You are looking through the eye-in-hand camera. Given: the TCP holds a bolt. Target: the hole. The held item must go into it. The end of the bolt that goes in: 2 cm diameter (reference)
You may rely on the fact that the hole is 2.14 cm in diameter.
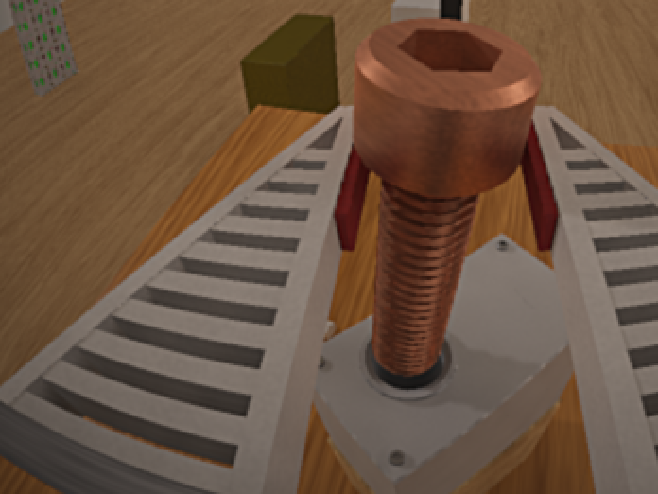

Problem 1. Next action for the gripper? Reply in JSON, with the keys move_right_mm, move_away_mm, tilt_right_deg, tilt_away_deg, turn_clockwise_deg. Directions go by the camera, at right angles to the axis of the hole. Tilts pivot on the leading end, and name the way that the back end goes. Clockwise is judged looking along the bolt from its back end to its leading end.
{"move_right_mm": 0.5, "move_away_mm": -1.4, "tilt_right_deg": -5, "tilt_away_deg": 1, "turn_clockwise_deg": 0}

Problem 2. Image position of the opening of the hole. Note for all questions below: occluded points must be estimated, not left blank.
[408, 356]

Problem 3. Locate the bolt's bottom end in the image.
[405, 347]

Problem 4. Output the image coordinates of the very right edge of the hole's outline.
[444, 354]

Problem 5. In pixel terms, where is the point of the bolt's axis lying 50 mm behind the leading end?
[422, 237]

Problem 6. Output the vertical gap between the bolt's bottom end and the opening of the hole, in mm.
3 mm

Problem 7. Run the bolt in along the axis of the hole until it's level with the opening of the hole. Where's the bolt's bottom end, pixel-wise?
[406, 352]

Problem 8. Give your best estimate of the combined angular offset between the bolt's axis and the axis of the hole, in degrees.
6°
